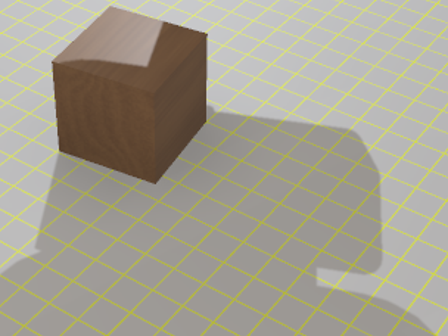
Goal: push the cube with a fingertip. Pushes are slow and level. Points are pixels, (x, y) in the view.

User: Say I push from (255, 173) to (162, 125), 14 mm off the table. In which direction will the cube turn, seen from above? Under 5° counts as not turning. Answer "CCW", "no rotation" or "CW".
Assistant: no rotation
